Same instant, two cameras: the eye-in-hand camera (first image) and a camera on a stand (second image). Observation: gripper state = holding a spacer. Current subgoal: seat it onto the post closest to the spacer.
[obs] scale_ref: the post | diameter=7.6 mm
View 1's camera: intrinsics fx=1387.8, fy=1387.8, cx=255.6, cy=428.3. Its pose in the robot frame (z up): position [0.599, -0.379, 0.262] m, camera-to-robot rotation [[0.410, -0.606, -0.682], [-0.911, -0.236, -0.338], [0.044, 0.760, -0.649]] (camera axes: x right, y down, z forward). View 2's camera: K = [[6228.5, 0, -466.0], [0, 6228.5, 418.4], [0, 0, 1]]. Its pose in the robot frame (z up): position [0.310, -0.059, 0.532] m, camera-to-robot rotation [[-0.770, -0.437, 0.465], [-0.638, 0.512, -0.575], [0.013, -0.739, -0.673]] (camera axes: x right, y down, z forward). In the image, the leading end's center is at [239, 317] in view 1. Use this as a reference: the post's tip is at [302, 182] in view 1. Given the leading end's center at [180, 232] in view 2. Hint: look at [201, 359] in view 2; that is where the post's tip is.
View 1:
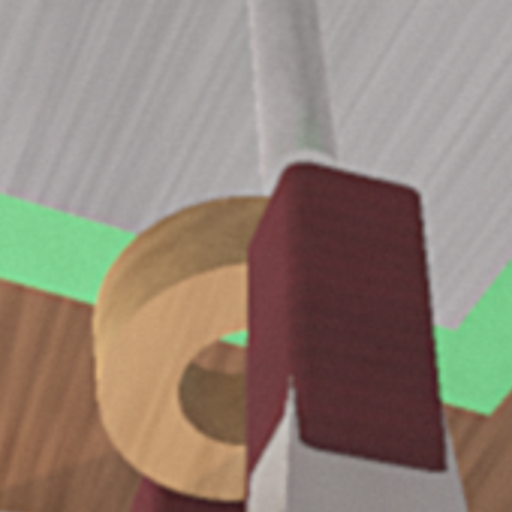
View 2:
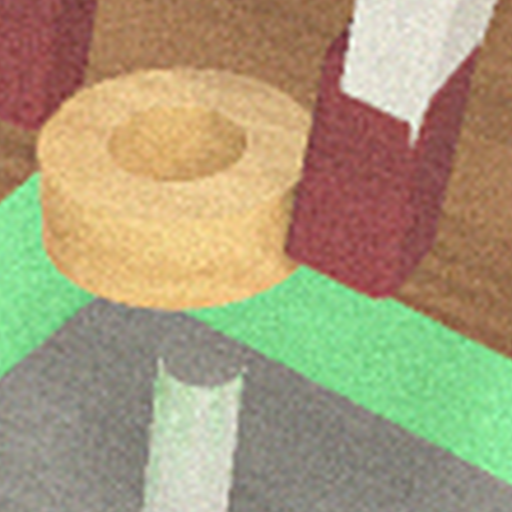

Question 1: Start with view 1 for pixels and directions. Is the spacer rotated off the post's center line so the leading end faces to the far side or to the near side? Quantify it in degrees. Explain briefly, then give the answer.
If it were straight, the spacer would be seen about 45° from end-on
It's seen about 38° from end-on
Its back end leans 45 - 38 = 7° to the near side, so its leading end points to the far side
So: 7° to the far side
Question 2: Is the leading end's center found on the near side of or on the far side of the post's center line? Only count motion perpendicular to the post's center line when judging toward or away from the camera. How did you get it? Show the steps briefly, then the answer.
View 1: leading end at [239, 317], post at [302, 182]
View 2: leading end at [180, 232], post at [201, 359]
Let g be the gap along the axis, d the offset away from view 1's camera, and s the offset to the right in view 1
s ≈ -6.4 mm
In view 1 it looks 10.3 mm out along the axis: 0.64 g + 0.77 d + 0.03 s = 10.3
In view 2 it looks -3.1 mm across the axis (right is positive): 1.0 d + 0.05 s = -3.1
Solving: g = 19.7 mm, d = -2.8 mm
So: Near side
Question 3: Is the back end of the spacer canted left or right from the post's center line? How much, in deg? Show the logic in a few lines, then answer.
Leading end at [239, 317]
10 mm back along its center line: [255, 396]
If it were straight, that would be at [244, 408]
The difference has a component of 11.9 px right
At about 12.94 px/mm, that's 11.9 / 12.94 = 0.9 mm
Its back end leans asin(0.9 / 10) = 5° that way, so its leading end points left
So: 5° right
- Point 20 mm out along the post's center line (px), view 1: [318, 336]
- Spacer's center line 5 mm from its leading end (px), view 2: [178, 184]
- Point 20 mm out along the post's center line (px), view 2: [221, 189]
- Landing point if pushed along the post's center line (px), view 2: [161, 401]
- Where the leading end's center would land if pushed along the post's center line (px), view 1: [231, 163]
